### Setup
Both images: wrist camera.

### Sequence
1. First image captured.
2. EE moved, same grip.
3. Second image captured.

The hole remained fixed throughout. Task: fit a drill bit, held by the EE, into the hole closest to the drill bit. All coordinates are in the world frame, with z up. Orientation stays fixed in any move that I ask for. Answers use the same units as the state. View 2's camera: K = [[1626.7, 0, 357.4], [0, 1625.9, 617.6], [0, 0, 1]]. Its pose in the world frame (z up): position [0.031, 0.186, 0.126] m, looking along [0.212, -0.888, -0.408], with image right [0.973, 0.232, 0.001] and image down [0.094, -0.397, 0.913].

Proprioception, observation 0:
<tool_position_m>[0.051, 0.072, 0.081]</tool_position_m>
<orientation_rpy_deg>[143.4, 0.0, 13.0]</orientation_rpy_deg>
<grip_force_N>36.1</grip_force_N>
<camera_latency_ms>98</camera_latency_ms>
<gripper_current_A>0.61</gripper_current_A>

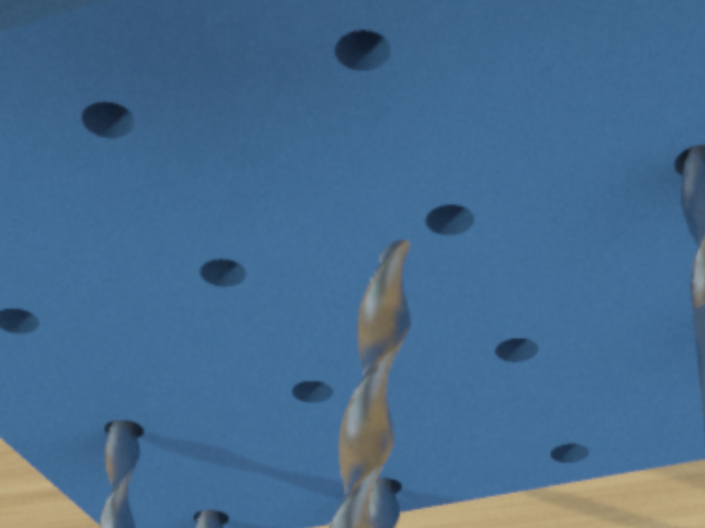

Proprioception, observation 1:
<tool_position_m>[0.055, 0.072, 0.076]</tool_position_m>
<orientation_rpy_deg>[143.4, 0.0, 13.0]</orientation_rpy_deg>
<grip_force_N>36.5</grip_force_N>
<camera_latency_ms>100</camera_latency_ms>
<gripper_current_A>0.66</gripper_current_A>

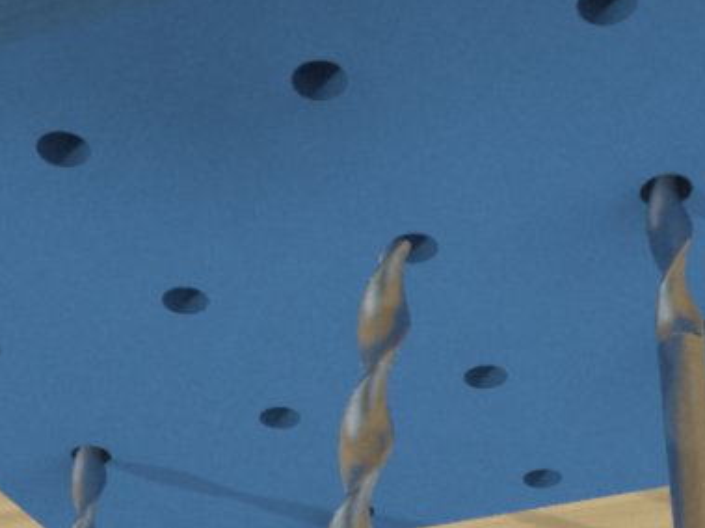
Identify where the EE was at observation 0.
[0.051, 0.072, 0.081]
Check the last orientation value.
[143.4, 0.0, 13.0]
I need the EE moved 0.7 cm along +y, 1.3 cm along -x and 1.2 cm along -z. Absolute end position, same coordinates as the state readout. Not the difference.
[0.042, 0.079, 0.064]
